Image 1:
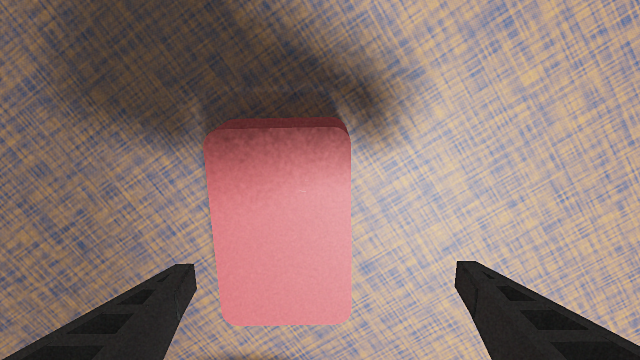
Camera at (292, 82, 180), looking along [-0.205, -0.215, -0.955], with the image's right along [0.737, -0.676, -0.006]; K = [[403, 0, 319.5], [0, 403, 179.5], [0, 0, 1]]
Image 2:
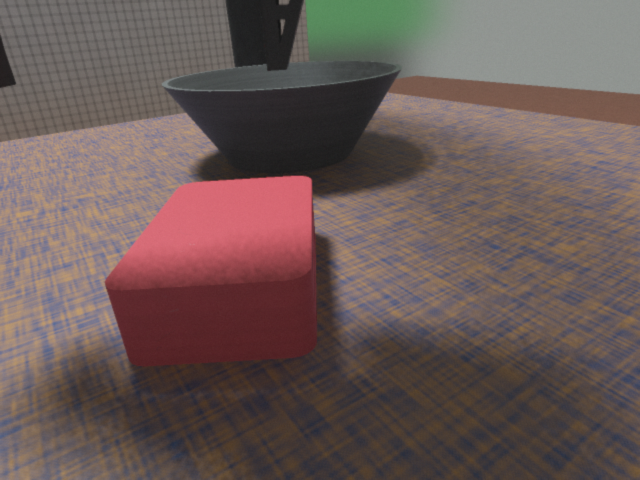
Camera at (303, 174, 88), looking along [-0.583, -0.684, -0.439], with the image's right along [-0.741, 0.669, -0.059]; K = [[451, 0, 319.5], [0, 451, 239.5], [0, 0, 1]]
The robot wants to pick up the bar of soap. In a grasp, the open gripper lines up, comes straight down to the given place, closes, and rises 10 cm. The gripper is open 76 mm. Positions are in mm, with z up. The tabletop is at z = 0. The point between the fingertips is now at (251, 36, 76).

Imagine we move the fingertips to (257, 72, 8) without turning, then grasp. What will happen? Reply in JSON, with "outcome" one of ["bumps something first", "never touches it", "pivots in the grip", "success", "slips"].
{"outcome": "success"}

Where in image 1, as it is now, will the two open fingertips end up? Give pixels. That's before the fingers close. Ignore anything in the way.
(190, 128) and (365, 126)

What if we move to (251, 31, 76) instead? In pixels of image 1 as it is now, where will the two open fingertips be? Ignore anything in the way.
(207, 287) and (465, 284)

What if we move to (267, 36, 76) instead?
(233, 242) and (501, 239)
